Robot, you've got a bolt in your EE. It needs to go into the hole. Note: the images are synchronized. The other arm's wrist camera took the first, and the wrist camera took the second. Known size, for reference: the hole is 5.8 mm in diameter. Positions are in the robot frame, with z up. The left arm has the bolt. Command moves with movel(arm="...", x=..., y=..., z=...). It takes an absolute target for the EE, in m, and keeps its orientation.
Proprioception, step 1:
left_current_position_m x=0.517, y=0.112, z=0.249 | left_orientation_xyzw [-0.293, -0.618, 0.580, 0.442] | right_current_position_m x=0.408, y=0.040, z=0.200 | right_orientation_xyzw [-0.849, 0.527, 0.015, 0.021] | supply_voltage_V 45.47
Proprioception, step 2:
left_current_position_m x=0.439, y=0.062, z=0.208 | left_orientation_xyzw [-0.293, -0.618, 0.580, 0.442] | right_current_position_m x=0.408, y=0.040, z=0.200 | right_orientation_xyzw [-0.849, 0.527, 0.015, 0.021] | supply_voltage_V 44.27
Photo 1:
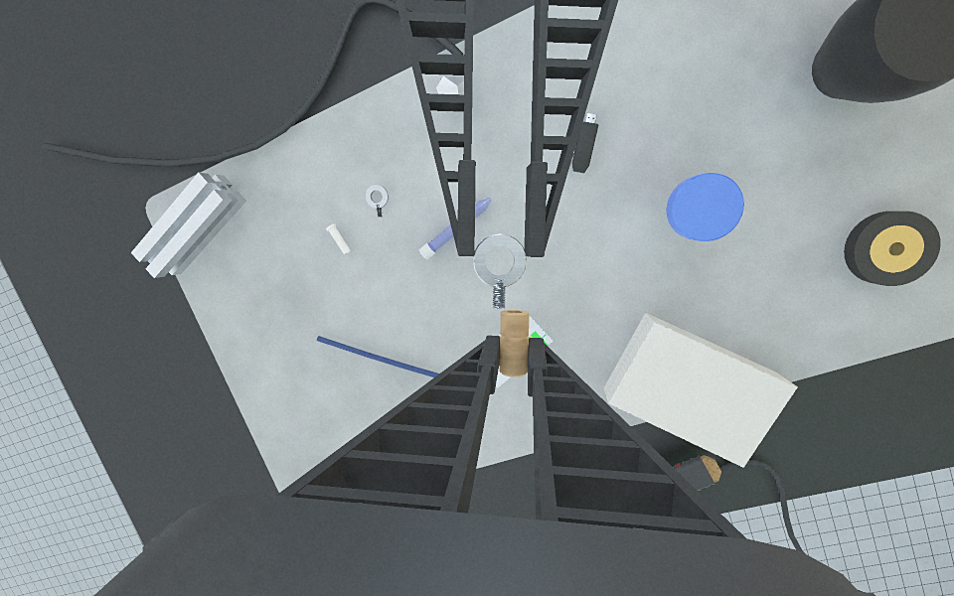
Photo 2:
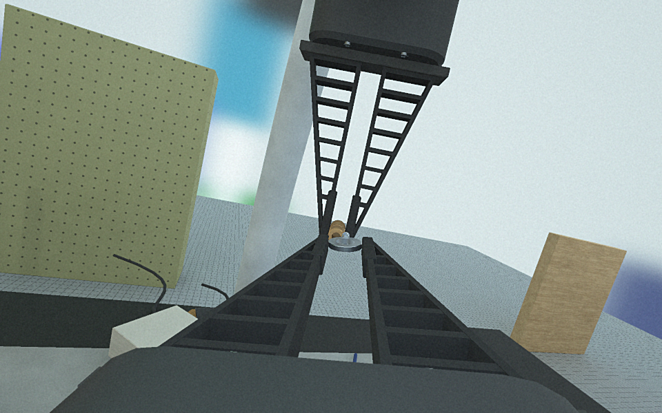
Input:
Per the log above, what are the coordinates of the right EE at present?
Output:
x=0.408, y=0.040, z=0.200
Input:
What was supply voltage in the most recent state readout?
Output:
44.27 V
